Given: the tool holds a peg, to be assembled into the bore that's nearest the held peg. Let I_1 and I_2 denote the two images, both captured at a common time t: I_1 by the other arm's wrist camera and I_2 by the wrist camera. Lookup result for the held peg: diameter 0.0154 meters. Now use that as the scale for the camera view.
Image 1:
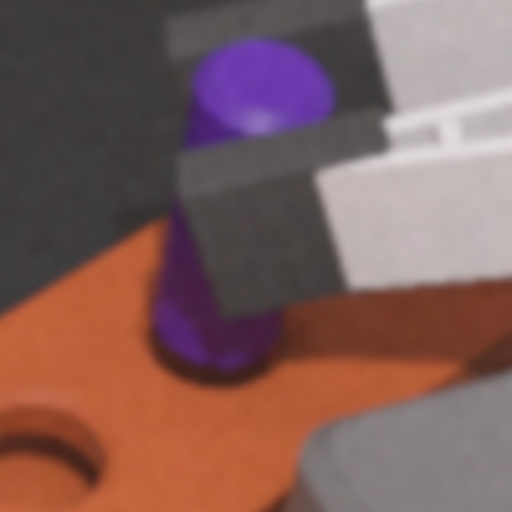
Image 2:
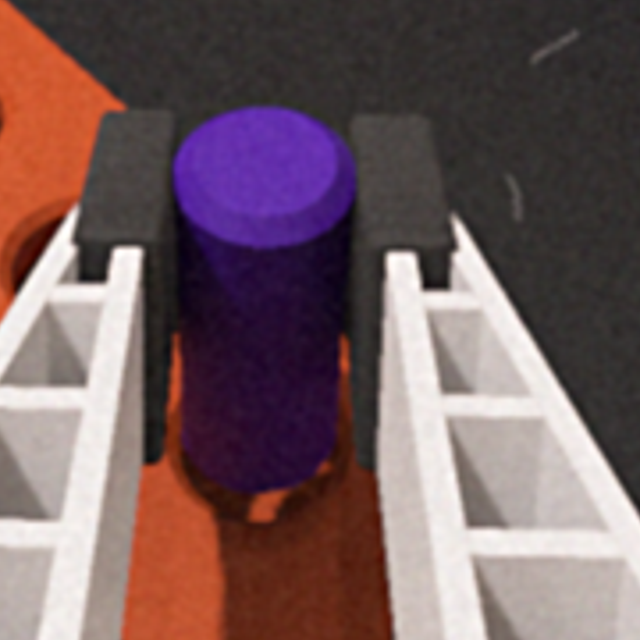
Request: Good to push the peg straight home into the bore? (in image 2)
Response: Yes. It's lined up and straight, so push it straight in.

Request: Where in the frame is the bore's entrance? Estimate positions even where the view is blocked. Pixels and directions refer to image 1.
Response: (213, 333)

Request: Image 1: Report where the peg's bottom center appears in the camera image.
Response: (214, 328)

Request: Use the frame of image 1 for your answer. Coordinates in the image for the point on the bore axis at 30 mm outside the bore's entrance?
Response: (251, 150)

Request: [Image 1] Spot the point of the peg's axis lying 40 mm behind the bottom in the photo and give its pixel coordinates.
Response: (266, 77)

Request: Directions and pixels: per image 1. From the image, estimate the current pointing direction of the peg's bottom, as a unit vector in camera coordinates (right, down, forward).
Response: [-0.11, 0.66, 0.74]

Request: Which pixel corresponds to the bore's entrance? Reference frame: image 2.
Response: (259, 438)

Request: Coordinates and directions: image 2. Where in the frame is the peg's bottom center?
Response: (258, 432)

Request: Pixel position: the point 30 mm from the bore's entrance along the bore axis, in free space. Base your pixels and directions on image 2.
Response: (264, 246)

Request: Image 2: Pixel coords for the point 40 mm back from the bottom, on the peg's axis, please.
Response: (265, 161)

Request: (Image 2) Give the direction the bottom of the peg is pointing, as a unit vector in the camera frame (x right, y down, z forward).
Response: [-0.02, 0.77, 0.64]

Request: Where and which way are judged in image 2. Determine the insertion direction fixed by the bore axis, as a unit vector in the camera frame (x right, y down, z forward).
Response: [-0.01, 0.77, 0.64]

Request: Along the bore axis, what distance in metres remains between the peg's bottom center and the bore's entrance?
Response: 0.001 m

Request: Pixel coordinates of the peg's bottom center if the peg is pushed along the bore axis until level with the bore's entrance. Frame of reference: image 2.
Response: (258, 438)

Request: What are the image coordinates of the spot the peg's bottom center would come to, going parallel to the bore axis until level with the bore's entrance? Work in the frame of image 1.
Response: (213, 334)
